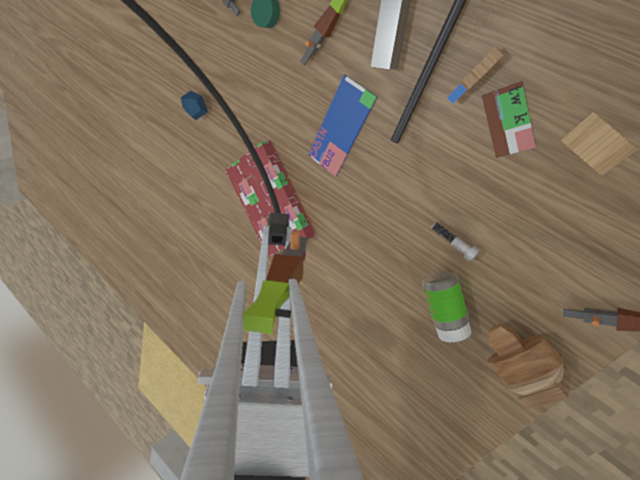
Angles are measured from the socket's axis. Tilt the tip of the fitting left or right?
Left
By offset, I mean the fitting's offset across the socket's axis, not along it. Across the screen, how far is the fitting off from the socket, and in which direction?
15.2 mm to the right
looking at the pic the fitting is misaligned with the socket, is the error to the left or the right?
to the right
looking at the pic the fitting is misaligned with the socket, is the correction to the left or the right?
to the left
